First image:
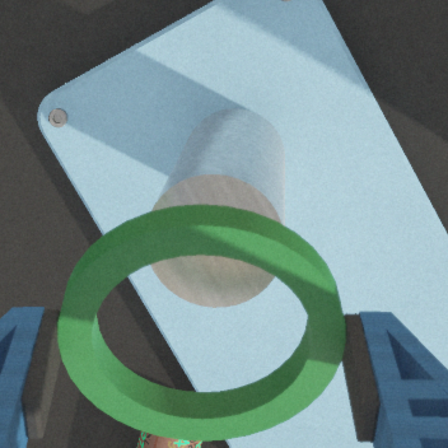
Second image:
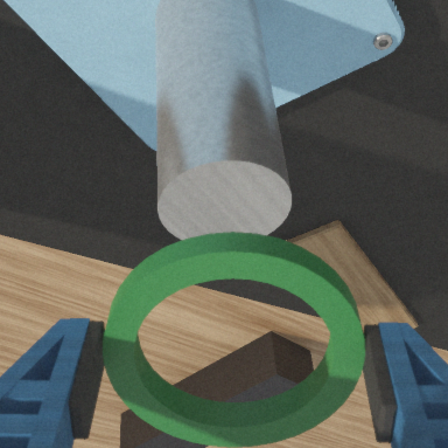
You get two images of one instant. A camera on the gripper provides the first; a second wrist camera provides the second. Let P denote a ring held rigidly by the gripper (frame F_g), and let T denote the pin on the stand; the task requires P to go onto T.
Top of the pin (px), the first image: x=214, y=242
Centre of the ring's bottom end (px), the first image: x=202, y=316
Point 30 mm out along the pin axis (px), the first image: x=191, y=336
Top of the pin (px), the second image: x=225, y=206
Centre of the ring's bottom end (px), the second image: x=234, y=334
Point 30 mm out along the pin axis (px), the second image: x=242, y=387
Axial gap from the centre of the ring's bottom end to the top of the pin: 22.9 mm
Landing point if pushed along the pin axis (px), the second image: x=221, y=203
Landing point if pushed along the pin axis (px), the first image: x=217, y=248
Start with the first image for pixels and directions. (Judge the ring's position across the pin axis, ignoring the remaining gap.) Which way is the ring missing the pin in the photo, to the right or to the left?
It's missing it to the right.
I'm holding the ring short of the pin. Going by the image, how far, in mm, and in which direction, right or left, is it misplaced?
0.7 mm, right
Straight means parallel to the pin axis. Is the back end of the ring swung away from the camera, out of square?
Yes
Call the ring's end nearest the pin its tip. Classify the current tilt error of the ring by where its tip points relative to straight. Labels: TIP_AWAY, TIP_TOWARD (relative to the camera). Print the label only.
TIP_TOWARD
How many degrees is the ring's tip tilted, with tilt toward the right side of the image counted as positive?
-8.6°
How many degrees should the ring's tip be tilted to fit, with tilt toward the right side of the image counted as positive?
8.6°
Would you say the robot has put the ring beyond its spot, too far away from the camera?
Yes
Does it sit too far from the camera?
Yes.
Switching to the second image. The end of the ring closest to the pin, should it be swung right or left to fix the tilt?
It should be swung left.
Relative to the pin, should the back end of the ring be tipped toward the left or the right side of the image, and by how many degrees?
Toward the right side, 4.3 degrees
